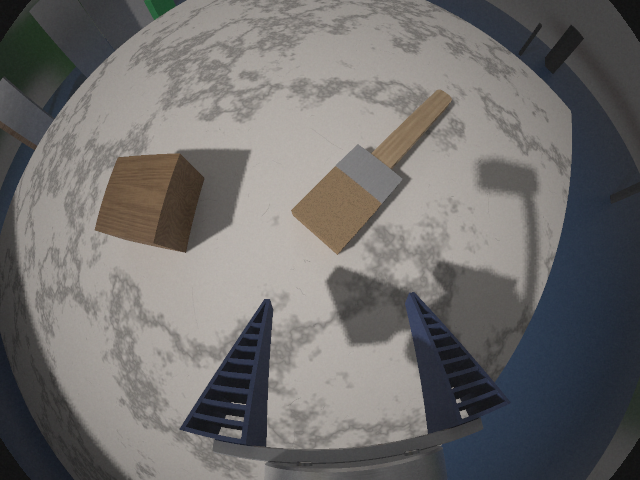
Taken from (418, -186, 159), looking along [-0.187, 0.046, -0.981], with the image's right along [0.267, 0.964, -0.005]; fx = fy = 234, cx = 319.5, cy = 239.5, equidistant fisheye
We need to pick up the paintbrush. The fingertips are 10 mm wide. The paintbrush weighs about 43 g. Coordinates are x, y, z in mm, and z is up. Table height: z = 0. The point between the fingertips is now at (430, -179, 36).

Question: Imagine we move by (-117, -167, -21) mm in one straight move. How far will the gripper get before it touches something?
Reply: About 88 mm

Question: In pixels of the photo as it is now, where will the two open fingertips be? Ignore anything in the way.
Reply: (97, 210) and (144, 202)
